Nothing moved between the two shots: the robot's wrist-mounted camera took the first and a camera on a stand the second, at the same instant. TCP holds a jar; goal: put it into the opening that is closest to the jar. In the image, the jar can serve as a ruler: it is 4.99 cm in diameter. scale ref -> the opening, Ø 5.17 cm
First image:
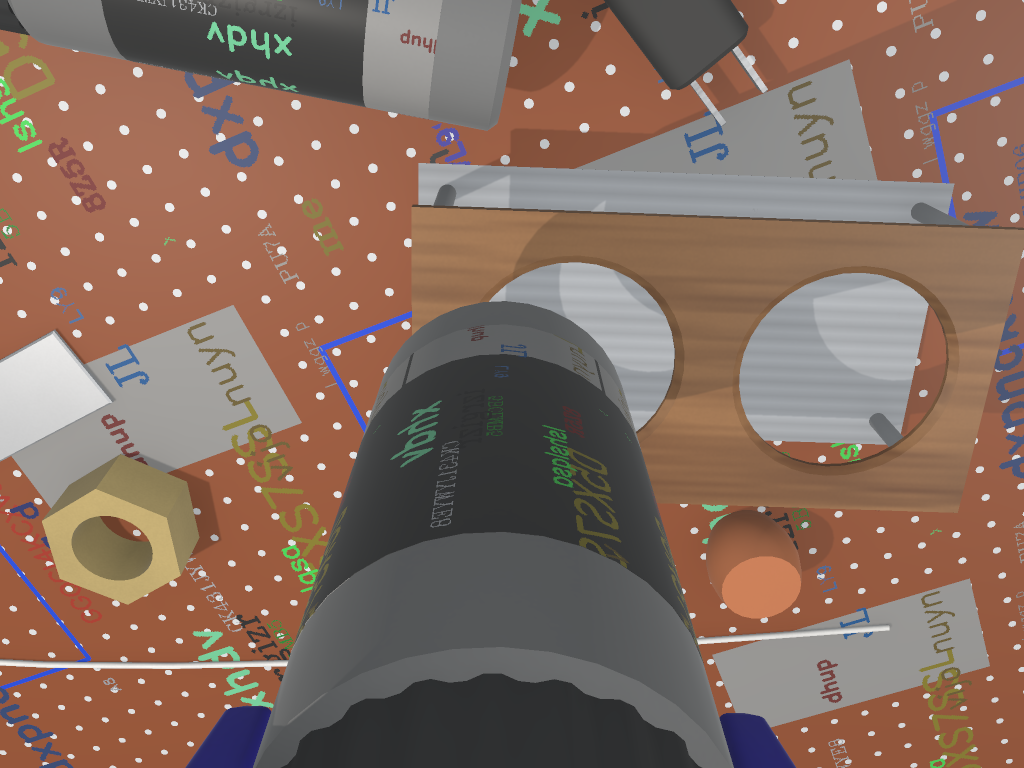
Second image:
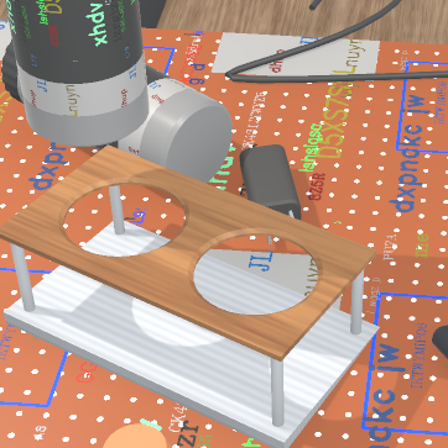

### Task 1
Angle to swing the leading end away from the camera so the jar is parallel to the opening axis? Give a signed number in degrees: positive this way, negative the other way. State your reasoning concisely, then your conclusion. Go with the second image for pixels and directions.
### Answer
If it were straight, the jar would be seen about 57° from end-on
It's seen about 57° from end-on
Its rear end leans 57 - 57 = 0°
=> 0

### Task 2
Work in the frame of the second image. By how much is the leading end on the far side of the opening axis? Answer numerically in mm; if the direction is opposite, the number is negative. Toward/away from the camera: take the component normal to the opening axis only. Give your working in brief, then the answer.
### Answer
The second image: leading end at (89, 115), opening at (124, 215)
The first image: leading end at (501, 416), opening at (571, 366)
Let g be the gap along the axis, d the offset away from the second image's camera, and s the offset to the right in the second image
s ≈ -9.0 mm
In the second image it looks 43.2 mm out along the axis: 0.79 g + 0.62 d + 0.01 s = 43.2
In the first image it looks 7.7 mm out along the axis: 0.37 g - 0.8 d - 0.47 s = 7.7
Solving: g = 42.7 mm, d = 15.4 mm
=> 15.4
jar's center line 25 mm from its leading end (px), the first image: (500, 474)
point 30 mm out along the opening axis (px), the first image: (579, 416)
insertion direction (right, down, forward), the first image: [0.00, -0.38, 0.93]
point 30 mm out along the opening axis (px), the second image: (117, 159)
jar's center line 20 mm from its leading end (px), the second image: (83, 73)
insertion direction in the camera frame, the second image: [-0.05, 0.74, 0.67]
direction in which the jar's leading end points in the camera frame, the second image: [-0.05, 0.74, 0.67]
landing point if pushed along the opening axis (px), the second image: (100, 196)
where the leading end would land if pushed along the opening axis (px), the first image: (502, 344)

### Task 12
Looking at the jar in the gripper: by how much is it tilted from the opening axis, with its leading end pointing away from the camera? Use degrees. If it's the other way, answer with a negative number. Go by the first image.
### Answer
0
